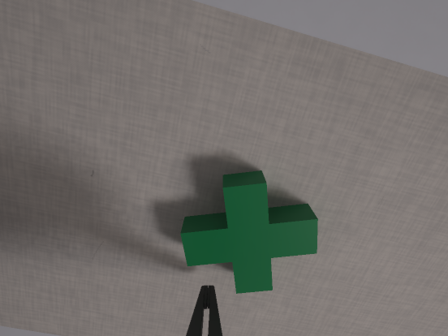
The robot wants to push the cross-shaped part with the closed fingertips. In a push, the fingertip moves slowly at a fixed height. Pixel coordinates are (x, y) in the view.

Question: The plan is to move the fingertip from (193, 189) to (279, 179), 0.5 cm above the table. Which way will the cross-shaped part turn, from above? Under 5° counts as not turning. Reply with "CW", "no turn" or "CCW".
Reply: CW
